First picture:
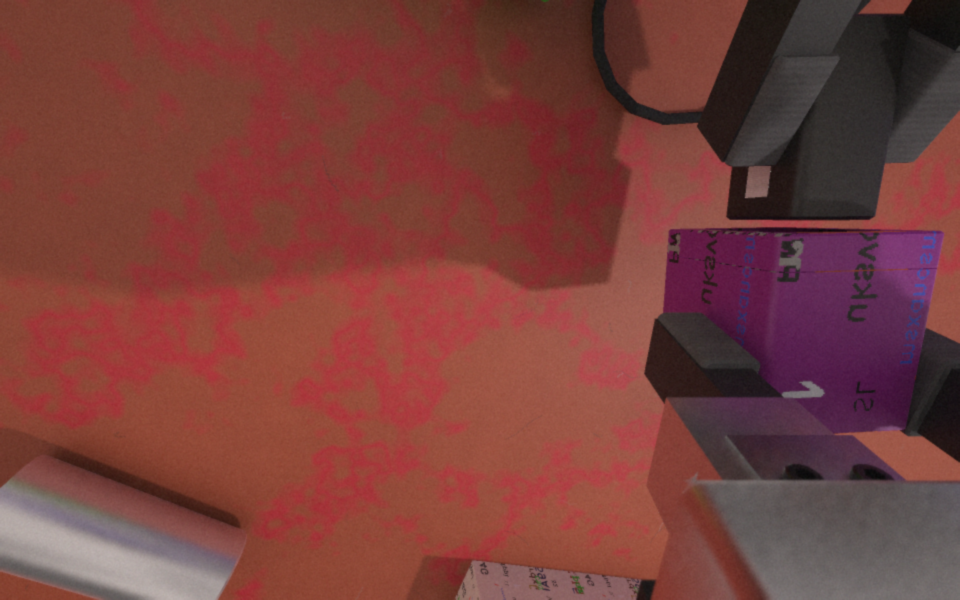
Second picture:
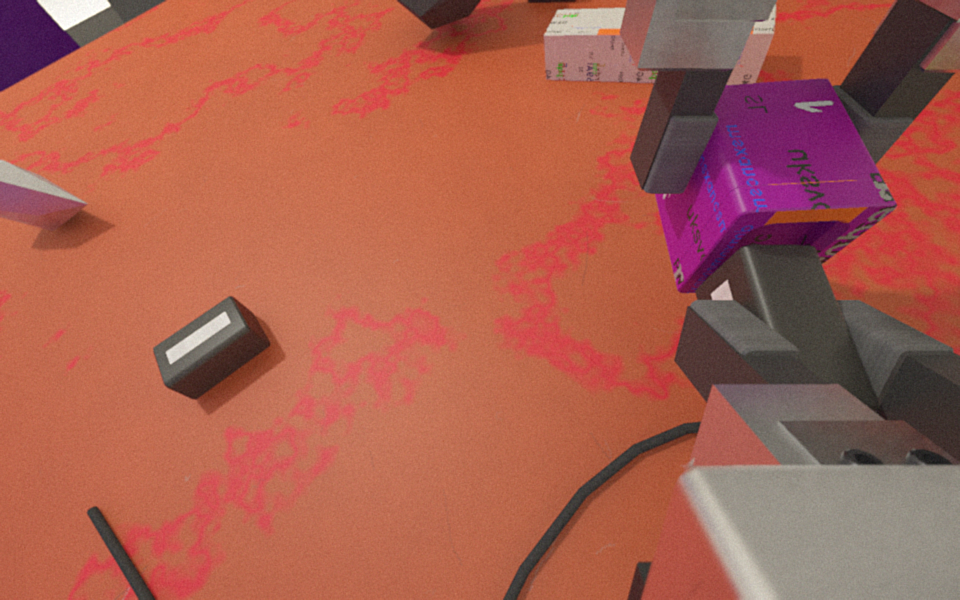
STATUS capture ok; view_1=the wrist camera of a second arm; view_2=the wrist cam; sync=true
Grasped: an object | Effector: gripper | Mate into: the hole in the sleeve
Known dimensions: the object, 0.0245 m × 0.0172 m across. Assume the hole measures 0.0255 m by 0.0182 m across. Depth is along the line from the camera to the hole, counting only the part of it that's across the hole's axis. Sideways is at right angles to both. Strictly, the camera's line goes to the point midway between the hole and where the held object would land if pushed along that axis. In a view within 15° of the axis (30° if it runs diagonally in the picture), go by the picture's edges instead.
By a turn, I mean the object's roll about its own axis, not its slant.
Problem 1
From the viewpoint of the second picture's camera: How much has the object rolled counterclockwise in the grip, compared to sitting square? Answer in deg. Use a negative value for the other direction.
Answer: 0.0
